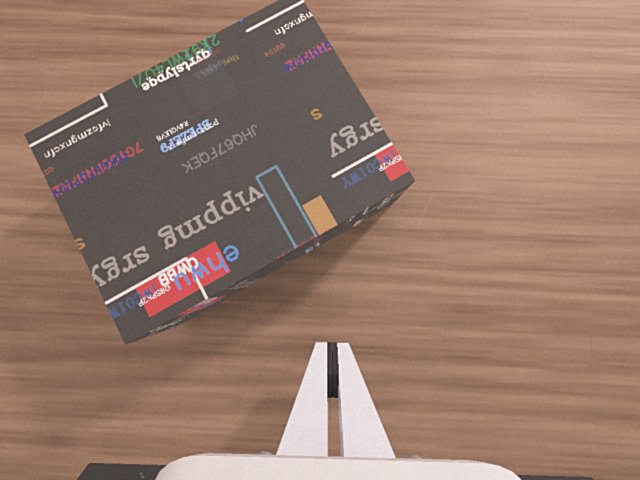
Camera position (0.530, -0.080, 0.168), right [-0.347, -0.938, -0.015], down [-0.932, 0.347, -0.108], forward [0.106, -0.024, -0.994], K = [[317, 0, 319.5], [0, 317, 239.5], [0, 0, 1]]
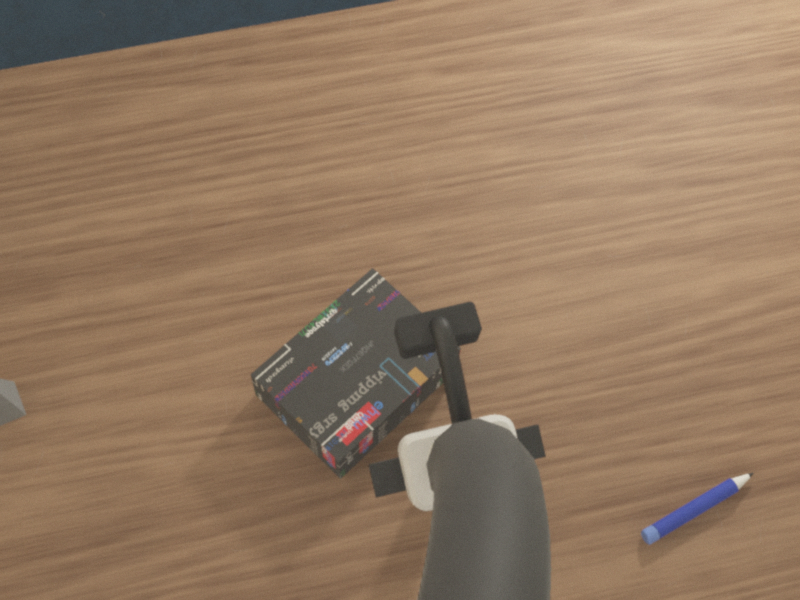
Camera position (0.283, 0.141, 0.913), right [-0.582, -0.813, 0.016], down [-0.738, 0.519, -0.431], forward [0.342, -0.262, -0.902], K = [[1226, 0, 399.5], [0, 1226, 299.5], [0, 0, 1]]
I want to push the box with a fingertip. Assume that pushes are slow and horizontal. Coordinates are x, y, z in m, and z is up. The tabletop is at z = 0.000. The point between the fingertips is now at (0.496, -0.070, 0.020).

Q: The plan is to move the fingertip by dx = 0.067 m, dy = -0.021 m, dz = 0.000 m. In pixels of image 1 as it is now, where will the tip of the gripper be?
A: (323, 199)

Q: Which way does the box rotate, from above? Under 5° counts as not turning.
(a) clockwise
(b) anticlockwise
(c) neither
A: b
